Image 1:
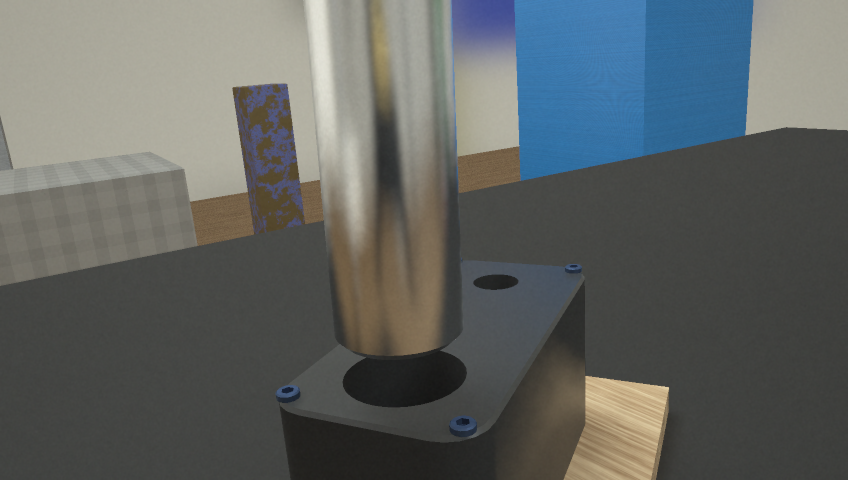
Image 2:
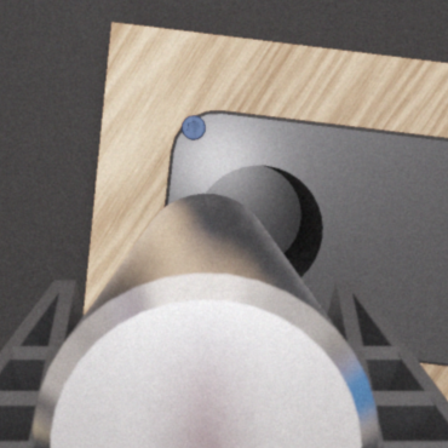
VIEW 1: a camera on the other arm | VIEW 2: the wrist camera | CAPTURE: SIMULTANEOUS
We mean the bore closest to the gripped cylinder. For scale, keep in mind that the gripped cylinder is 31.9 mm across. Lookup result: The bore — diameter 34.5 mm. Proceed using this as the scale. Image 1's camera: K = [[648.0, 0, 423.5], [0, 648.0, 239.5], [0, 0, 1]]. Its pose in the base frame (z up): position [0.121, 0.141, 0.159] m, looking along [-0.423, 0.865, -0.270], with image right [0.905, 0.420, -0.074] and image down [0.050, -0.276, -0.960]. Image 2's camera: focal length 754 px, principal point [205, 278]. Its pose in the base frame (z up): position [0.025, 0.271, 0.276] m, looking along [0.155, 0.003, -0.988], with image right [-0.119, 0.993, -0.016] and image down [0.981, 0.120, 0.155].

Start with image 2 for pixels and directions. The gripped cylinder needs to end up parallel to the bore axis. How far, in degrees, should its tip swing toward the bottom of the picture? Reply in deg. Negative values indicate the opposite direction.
1
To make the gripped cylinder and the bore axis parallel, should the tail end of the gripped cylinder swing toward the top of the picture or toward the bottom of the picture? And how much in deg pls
up, 1°
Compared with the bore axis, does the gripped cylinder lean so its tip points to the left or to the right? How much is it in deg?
left, 1°
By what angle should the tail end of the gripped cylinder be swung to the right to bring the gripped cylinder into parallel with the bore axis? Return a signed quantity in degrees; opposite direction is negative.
-1
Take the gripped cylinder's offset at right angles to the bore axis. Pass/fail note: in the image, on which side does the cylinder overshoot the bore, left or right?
Left
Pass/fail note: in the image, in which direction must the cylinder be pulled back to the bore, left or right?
Right
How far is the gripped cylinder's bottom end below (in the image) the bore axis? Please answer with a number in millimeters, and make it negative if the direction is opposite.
5
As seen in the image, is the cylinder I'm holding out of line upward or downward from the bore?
downward
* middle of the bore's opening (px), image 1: [404, 374]
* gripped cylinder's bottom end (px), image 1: [399, 335]
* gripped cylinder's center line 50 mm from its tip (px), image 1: [386, 132]
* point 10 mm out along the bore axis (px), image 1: [401, 341]
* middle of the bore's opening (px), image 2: [258, 230]
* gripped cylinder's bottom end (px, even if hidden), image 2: [205, 258]
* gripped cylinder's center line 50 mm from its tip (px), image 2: [205, 299]
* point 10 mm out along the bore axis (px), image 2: [260, 234]
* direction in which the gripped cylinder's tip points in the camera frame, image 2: [0.00, -0.17, 0.98]
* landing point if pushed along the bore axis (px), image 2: [206, 249]
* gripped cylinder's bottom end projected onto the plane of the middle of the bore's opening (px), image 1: [405, 401]
